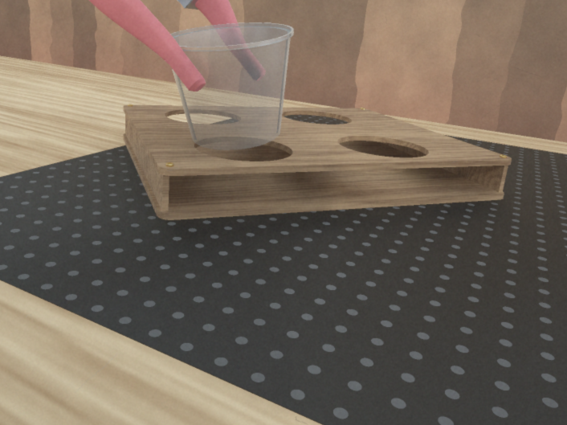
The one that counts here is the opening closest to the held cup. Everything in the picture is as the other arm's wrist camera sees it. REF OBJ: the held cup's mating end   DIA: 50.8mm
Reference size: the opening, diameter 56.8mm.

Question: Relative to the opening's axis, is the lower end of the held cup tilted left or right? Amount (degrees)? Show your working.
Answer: Lower end at (236, 133)
50 mm back along its center line: (228, 45)
If it were straight, that would be at (242, 44)
The difference has a component of 13.1 px left
At about 1.84 px/mm, that's 13.1 / 1.84 = 7.1 mm
Its back end leans asin(7.1 / 50) = 8° that way, so its lower end points right
Answer: 8° right

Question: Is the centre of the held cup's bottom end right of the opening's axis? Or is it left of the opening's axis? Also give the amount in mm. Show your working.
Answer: Lower end at (236, 133), opening at (243, 147)
Gap along the axis ≈ 7.7 mm
Pushed straight in, it lands at (235, 146)
Its miss has a component of 8.4 px left
Scale that way ≈ 1.73 px/mm
Offset = 8.4 / 1.73 = 4.9 mm
Answer: 4.9 mm left

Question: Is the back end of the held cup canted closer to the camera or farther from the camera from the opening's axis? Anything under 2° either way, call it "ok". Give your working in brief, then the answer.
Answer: If it were straight, the held cup would be seen about 78° from end-on
It's seen about 70° from end-on
Its back end leans 78 - 70 = 8° closer to the camera, so its lower end points farther from the camera
Answer: closer
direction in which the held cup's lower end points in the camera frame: [0.07, 0.91, 0.40]
